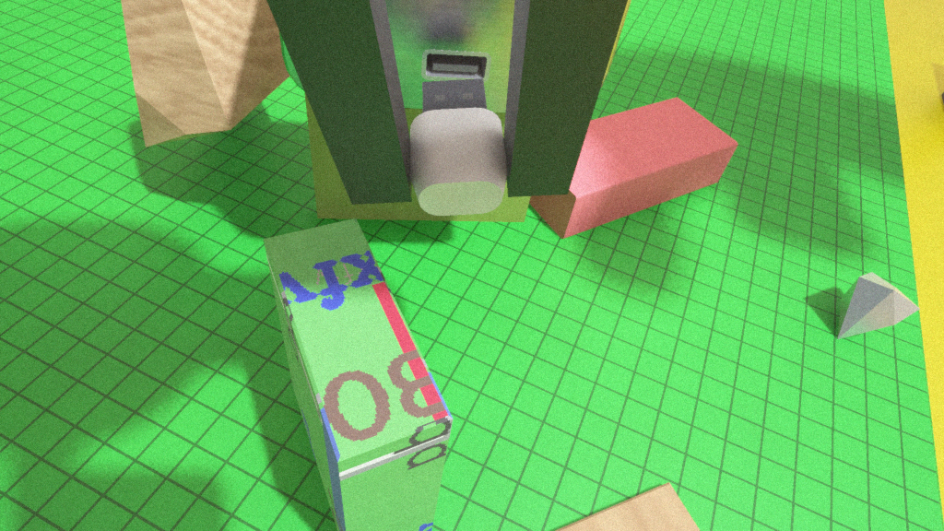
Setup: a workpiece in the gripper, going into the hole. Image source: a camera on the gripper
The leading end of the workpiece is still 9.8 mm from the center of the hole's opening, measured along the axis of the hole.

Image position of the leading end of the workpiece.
[453, 89]
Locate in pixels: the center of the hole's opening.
[456, 66]
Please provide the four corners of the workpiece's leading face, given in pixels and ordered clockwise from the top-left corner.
[422, 81], [483, 77], [483, 97], [424, 100]
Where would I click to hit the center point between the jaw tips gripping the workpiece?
[458, 173]
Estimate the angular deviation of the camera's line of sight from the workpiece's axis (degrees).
35°
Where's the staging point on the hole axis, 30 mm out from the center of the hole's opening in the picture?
[468, 154]
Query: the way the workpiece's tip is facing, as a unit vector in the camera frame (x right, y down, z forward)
[-0.06, -0.78, 0.62]
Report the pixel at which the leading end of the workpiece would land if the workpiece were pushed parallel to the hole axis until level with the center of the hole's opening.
[449, 63]
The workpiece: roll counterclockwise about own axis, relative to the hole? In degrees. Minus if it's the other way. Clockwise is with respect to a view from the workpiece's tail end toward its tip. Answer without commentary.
8
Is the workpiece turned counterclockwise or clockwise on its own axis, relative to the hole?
counterclockwise
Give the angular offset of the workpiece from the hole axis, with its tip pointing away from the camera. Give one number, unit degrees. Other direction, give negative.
-3
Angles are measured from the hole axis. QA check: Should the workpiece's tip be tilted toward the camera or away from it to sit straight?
The tip should be tilted 3° away from the camera.
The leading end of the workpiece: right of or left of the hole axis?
left
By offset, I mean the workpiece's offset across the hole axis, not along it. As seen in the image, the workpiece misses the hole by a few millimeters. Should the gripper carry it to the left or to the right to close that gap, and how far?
To the right, 1.2 mm
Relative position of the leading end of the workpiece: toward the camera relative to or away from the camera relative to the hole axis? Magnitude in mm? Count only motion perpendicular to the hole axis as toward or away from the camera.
toward, 0.8 mm
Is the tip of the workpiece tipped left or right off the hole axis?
right
